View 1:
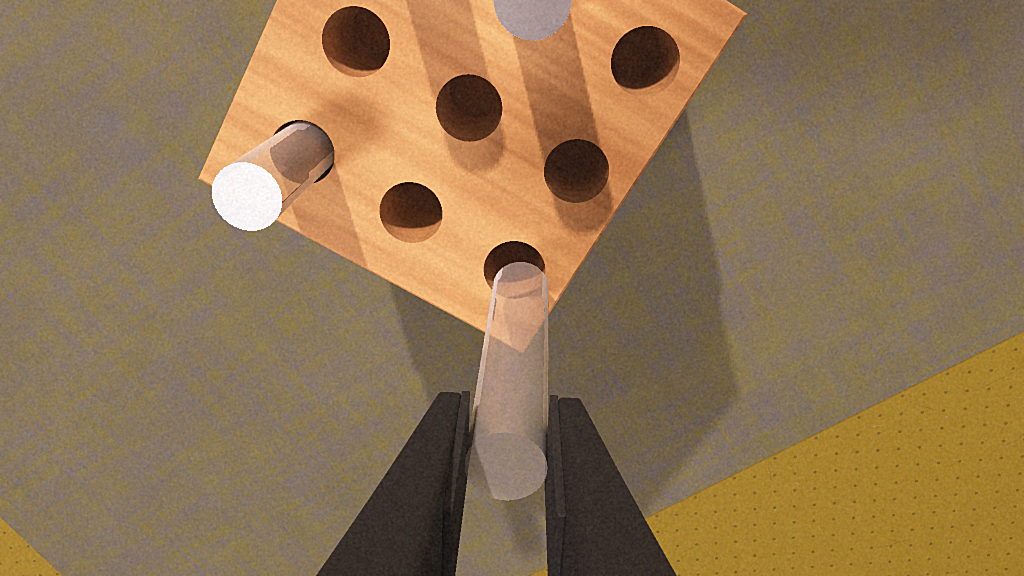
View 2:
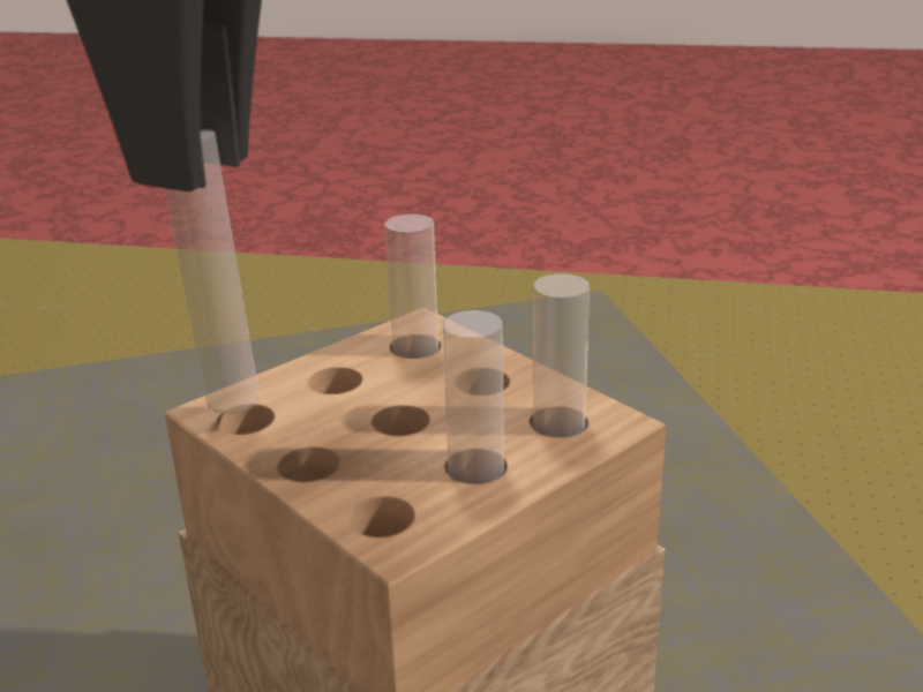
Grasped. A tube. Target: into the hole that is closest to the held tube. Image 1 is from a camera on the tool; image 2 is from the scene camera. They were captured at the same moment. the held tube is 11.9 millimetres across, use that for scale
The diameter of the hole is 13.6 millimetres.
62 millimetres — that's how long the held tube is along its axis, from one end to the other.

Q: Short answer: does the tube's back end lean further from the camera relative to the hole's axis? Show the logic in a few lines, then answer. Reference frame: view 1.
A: If it were straight, the tube would be seen about 22° from end-on
It's seen about 25° from end-on
Its back end leans 25 - 22 = 3° further from the camera, so its tip points nearer to the camera
Final answer: Yes

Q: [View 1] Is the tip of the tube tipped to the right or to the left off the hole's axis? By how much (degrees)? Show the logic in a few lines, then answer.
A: Tip at (521, 285)
50 mm back along its center line: (509, 418)
If it were straight, that would be at (514, 405)
The difference has a component of 4.0 px to the left
At about 6.4 px/mm, that's 4.0 / 6.4 = 0.6 mm
Its back end leans asin(0.6 / 50) = 1° that way, so its tip points to the right
Final answer: 1° right

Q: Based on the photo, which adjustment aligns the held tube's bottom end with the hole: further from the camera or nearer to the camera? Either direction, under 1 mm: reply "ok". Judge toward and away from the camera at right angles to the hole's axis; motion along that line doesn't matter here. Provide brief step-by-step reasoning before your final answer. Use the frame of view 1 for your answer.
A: View 1: tip at (521, 285), hole at (514, 270)
View 2: tip at (233, 402), hole at (245, 419)
Let g be the gap along the axis, d the offset away from view 1's camera, and s the offset to the right in view 1
s ≈ 1.6 mm
In view 1 it looks 3.2 mm out along the axis: 0.36 g + 0.93 d - 0.01 s = 3.2
In view 2 it looks 4.2 mm out along the axis: 0.86 g + 0.3 d - 0.42 s = 4.2
Solving: g = 5.2 mm, d = 1.5 mm
Final answer: Nearer

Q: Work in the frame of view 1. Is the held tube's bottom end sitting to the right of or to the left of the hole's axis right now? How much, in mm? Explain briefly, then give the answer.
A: Tip at (521, 285), hole at (514, 270)
Gap along the axis ≈ 5.1 mm
Pushed straight in, it lands at (521, 276)
Its miss has a component of 7.4 px to the right
Scale that way ≈ 4.56 px/mm
Offset = 7.4 / 4.56 = 1.6 mm
Final answer: 1.6 mm right

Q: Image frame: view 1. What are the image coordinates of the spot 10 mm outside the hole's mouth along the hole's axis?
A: (513, 287)

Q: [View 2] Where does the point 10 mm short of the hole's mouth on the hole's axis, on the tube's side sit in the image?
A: (240, 381)

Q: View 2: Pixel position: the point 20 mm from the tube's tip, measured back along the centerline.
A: (219, 323)

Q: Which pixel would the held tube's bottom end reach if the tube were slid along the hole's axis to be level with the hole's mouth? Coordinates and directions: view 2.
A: (236, 421)
